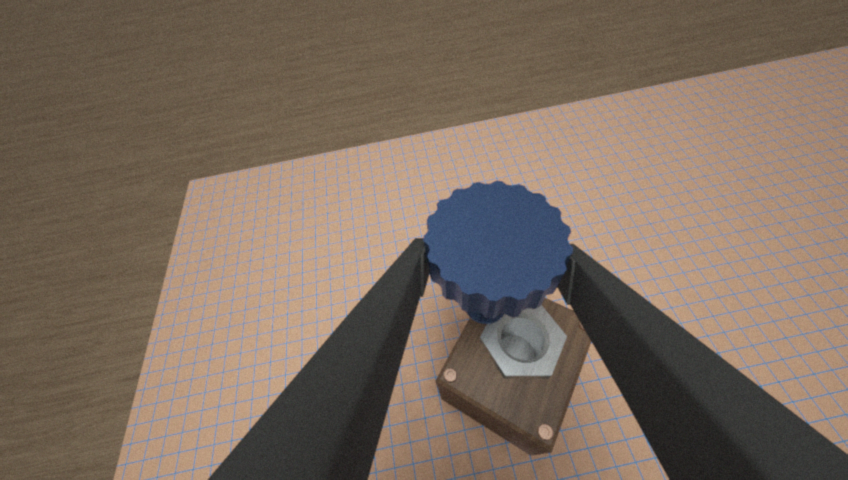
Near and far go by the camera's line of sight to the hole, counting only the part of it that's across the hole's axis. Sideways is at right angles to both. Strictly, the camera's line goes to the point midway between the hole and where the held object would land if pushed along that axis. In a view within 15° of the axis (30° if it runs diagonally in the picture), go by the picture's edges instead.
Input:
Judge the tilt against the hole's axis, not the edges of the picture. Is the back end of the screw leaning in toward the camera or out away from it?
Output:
away
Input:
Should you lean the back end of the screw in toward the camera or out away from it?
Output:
toward
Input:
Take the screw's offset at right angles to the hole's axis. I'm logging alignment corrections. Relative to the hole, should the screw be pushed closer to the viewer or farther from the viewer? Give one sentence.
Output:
It should be pushed closer to the viewer.
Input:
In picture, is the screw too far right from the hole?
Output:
No
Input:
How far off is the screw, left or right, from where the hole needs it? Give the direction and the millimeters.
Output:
21 mm left
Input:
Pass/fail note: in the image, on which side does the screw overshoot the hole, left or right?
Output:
Left
